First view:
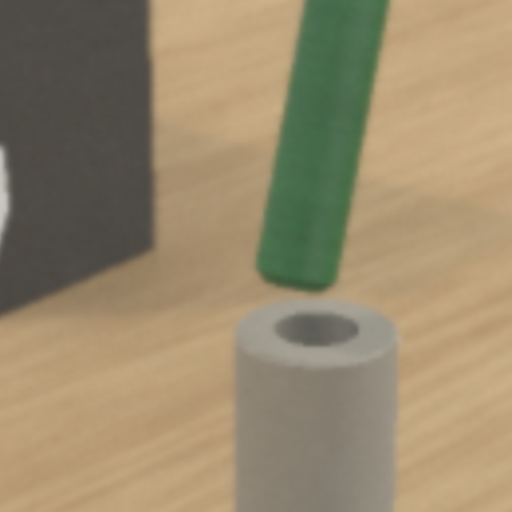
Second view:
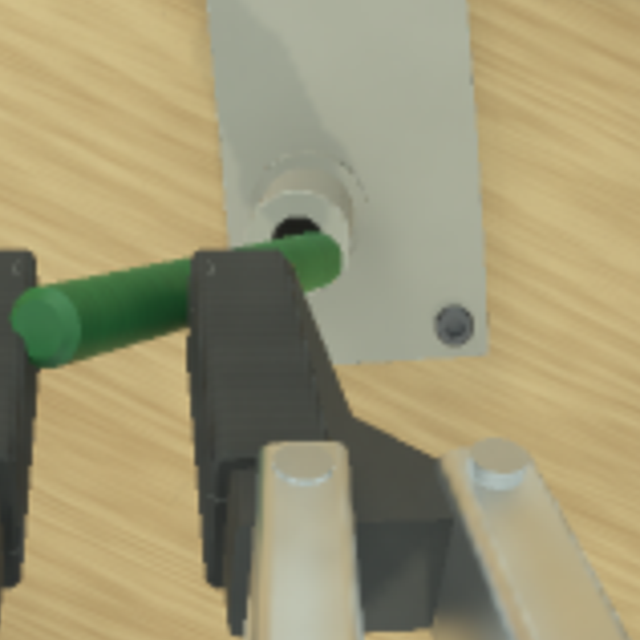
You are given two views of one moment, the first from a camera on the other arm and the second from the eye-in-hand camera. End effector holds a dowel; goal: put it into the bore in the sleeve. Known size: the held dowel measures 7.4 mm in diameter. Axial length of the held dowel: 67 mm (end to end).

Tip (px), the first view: (293, 287)
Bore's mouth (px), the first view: (316, 329)
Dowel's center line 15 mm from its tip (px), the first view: (325, 117)
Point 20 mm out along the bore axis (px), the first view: (318, 115)
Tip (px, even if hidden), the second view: (319, 259)
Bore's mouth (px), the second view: (297, 243)
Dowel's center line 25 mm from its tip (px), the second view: (241, 278)
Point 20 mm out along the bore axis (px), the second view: (288, 272)
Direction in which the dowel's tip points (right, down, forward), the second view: [0.50, -0.06, 0.86]
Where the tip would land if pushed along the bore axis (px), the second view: (321, 252)
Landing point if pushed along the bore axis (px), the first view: (293, 341)

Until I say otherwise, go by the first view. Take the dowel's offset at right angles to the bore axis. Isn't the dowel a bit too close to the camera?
Yes

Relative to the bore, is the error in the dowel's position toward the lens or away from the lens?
Toward the lens

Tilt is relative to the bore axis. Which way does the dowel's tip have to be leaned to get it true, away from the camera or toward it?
Away

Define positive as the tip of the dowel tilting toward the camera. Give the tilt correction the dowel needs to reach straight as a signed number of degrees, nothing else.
-16.8

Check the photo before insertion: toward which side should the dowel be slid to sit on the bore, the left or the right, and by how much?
The right, 2.0 mm

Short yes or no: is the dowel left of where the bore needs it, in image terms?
Yes

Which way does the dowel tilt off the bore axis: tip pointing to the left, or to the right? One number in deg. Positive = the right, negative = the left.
-10.1

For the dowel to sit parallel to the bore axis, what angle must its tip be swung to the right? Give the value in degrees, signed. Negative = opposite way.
+10.1
